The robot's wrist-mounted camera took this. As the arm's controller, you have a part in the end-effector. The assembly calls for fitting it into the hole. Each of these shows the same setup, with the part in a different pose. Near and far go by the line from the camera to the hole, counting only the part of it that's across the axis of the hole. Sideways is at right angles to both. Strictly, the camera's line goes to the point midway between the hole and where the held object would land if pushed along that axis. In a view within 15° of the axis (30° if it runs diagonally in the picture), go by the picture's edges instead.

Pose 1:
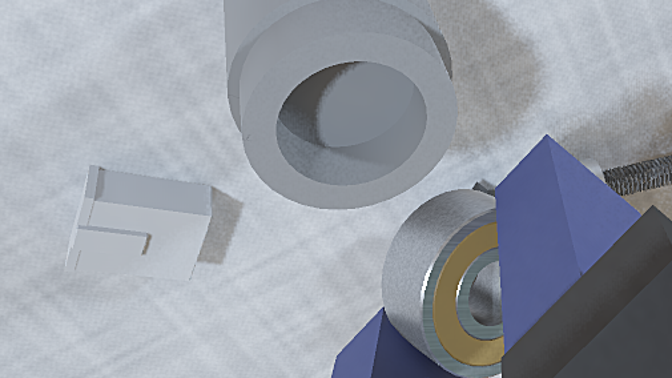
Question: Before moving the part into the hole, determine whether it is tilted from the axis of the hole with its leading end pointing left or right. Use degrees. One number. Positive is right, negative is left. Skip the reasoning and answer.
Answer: -23.3

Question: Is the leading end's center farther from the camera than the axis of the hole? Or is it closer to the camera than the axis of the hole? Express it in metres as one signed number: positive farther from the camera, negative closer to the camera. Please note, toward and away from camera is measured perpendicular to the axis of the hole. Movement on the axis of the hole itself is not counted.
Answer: 0.012
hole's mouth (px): x=353, y=125

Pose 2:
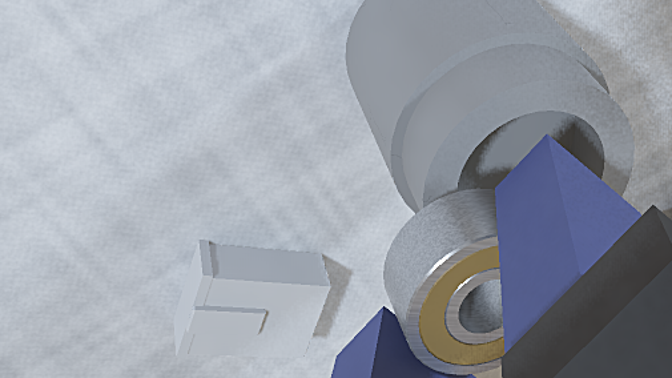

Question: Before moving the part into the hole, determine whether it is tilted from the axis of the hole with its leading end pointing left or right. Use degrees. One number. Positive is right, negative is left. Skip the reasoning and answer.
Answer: -2.5

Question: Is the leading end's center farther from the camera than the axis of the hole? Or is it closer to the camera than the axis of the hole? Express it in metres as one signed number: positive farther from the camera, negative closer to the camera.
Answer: 0.001
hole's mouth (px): x=532, y=179

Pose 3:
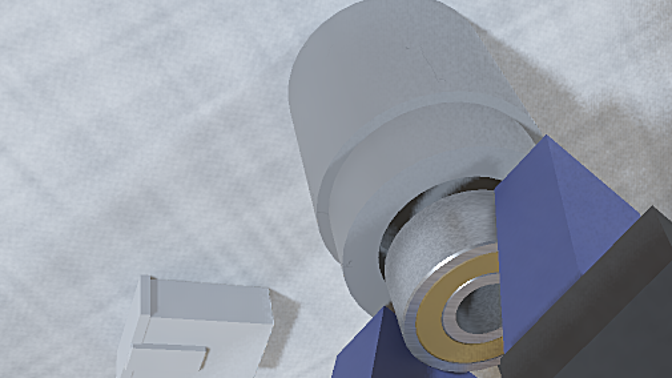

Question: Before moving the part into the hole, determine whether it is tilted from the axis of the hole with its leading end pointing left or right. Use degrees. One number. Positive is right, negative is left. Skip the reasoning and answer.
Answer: 0.0

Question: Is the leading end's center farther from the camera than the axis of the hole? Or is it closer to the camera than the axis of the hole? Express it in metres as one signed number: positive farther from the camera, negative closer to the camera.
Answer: 0.000
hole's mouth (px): x=459, y=243

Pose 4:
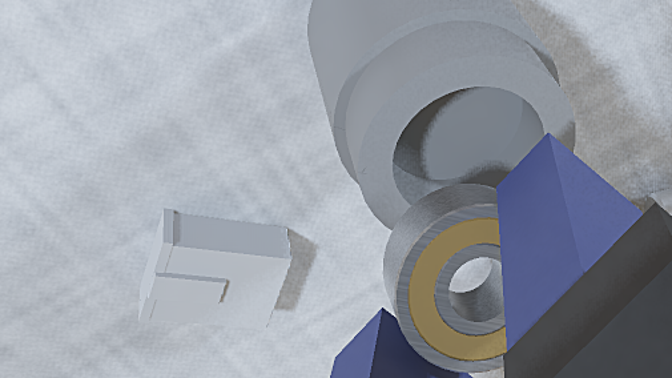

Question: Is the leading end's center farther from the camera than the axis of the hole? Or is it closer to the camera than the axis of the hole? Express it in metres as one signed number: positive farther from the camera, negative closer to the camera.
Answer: 0.009
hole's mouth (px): x=470, y=155

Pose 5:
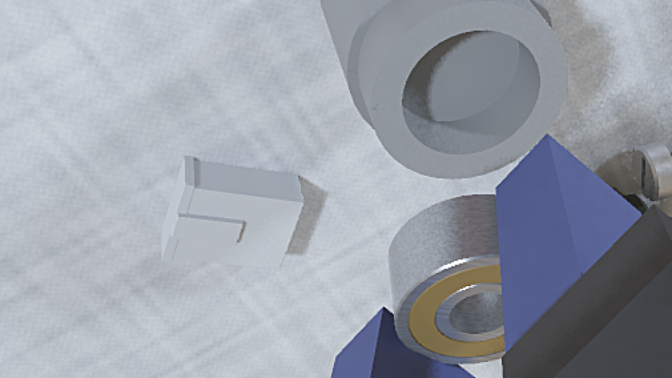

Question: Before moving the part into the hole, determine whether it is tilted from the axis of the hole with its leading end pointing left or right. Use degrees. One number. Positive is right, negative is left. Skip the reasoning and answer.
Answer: 9.8

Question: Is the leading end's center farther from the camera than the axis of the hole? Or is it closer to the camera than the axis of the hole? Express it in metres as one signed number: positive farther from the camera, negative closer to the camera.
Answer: 0.006
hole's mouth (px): x=472, y=94

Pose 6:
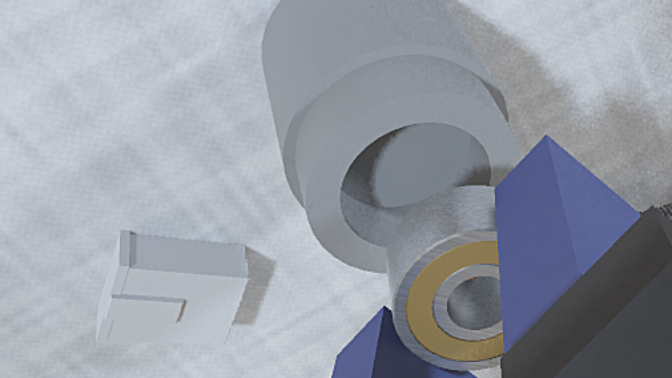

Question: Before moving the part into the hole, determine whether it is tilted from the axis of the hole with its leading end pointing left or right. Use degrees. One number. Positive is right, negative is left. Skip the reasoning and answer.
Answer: 5.6

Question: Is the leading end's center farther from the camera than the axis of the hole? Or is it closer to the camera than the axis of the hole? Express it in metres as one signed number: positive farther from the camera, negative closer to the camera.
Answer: 0.004
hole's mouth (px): x=417, y=187

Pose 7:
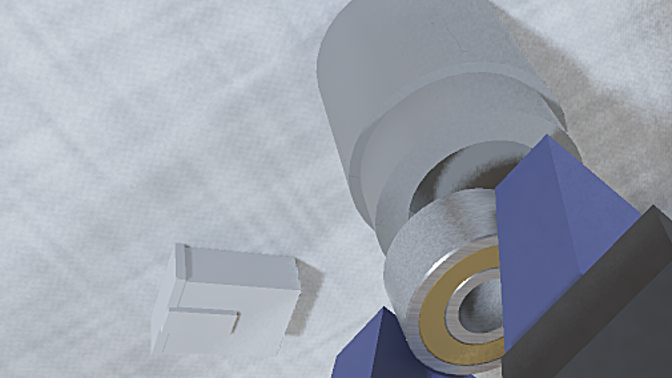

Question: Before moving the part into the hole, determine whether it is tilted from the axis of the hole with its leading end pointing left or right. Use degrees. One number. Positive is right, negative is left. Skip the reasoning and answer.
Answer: -4.6

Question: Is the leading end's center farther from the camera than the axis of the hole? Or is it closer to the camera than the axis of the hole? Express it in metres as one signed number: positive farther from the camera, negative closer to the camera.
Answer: -0.003
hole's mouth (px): x=483, y=204
